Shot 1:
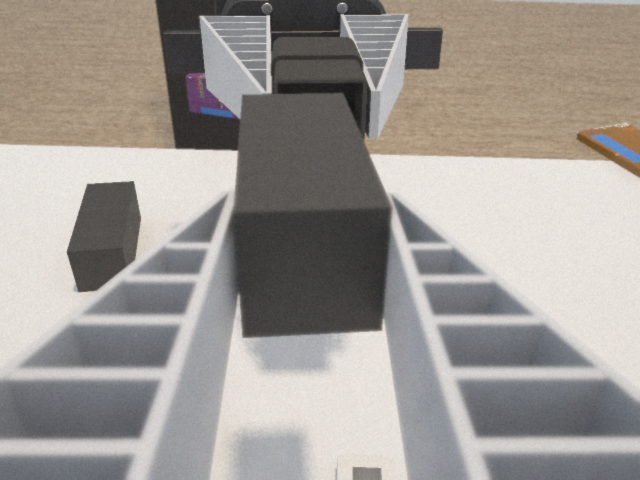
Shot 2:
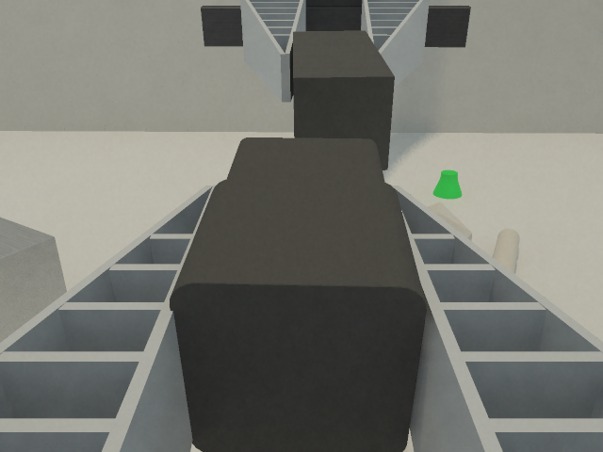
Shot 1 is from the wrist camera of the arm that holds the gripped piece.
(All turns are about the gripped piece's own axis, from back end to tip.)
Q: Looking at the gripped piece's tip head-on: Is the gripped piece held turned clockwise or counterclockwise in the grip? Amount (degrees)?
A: 0.0 degrees
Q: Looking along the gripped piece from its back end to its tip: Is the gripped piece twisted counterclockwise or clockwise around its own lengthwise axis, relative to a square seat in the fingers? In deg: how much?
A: 0.0 degrees
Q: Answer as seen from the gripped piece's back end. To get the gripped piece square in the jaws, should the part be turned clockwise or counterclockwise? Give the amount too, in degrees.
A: 0.0 degrees
